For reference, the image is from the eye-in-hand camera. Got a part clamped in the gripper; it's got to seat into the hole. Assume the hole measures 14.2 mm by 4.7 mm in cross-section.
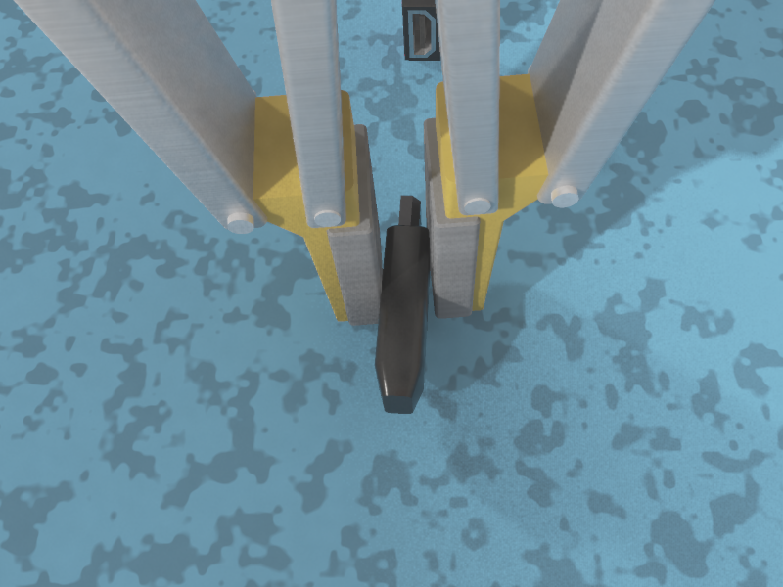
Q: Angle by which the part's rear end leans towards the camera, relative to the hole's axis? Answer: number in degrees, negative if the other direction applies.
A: 0

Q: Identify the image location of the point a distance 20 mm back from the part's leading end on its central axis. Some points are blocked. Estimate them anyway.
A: (406, 286)

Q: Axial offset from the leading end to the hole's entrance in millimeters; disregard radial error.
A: 53 mm

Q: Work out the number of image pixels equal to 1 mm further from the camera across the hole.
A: 2.9

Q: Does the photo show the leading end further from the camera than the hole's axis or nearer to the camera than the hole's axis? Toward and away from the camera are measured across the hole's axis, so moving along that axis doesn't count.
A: further

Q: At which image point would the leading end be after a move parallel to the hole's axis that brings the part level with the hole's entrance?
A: (422, 44)

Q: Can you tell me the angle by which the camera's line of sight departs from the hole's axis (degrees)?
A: 44

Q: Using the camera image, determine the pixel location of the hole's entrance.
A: (422, 34)

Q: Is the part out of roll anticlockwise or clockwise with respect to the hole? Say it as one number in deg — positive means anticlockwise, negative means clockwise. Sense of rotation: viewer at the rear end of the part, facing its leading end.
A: 0

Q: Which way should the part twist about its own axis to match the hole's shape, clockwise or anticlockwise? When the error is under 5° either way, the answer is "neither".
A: neither

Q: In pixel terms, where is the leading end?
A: (411, 211)

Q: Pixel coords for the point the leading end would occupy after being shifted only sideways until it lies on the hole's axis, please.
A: (411, 203)

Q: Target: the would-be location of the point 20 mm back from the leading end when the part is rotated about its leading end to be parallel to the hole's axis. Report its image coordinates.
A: (407, 286)

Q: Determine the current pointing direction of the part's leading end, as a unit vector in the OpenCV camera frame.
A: [0.07, -0.89, 0.46]
